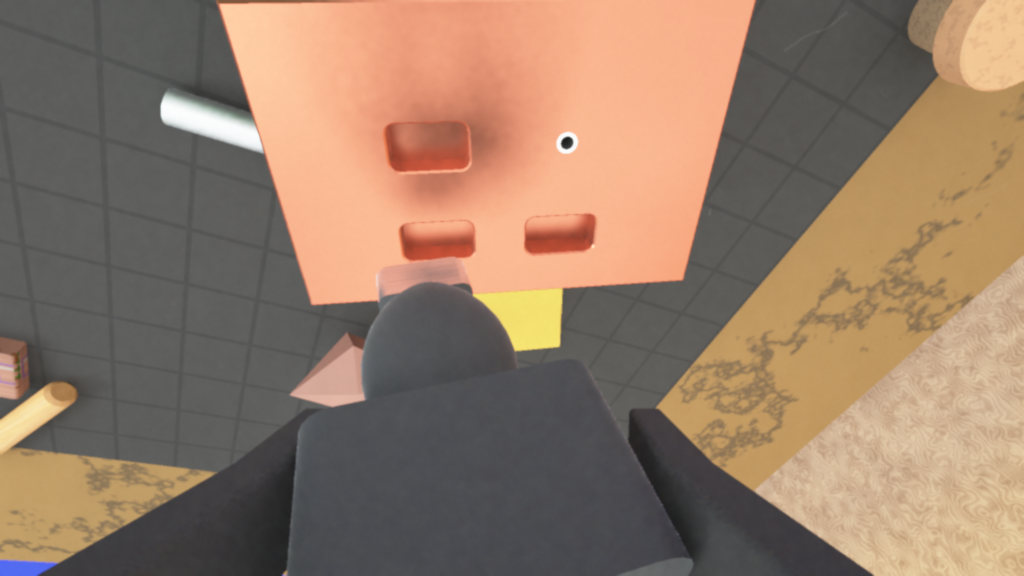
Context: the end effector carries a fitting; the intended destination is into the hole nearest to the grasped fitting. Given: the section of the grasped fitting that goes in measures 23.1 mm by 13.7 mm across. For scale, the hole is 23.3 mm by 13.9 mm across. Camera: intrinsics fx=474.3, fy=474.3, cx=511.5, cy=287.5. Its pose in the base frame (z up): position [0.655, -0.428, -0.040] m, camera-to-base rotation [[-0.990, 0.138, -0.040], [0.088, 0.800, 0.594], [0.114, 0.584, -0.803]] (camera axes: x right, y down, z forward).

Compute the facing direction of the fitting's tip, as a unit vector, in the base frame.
[0.16, -0.05, -0.99]

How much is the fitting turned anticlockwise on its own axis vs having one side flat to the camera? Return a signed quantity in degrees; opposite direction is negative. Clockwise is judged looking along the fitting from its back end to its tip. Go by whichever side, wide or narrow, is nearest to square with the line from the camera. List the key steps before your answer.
Across its tip, its midline runs from (380, 287) to (461, 275)
Square to the camera, that would run from (381, 289) to (461, 273)
So it's rolled about 4° clockwise
Final answer: -4

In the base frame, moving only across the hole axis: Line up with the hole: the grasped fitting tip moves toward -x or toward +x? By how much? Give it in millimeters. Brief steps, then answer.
Move to the right ≈ 4.2 mm, along [-0.97, 0.22, 0.00]
Move further from the camera ≈ 4.0 mm, along [0.22, 0.97, 0.00]
x: 4.2 × -0.97 + 4.0 × 0.22 = -3.2 mm
Final answer: 3.2 mm -x

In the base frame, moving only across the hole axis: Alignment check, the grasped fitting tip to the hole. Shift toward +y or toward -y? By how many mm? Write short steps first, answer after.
Move to the right ≈ 4.2 mm, along [-0.97, 0.22, 0.00]
Move further from the camera ≈ 4.0 mm, along [0.22, 0.97, 0.00]
y: 4.2 × 0.22 + 4.0 × 0.97 = 4.8 mm
Final answer: 4.8 mm +y

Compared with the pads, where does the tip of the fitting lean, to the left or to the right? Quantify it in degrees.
16° left

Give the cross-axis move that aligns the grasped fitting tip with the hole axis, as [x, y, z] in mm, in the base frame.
[-3.2, 4.8, 0.0]

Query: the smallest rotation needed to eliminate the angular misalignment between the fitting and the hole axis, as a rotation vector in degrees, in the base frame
[3, 9, 0]

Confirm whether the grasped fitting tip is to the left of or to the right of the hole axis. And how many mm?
4.2 mm left

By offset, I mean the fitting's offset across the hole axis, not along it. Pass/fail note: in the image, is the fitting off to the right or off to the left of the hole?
Off to the left

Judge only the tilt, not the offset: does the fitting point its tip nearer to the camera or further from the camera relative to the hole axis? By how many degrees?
1° nearer

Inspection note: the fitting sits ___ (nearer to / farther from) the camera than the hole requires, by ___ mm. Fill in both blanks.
Nearer to, 4.0 mm

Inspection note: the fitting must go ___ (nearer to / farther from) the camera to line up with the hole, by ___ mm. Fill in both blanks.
Farther from, 4.0 mm
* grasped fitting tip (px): (422, 281)
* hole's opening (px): (438, 242)
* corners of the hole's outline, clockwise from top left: (398, 224), (473, 221), (475, 258), (404, 262)
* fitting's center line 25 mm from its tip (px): (435, 344)
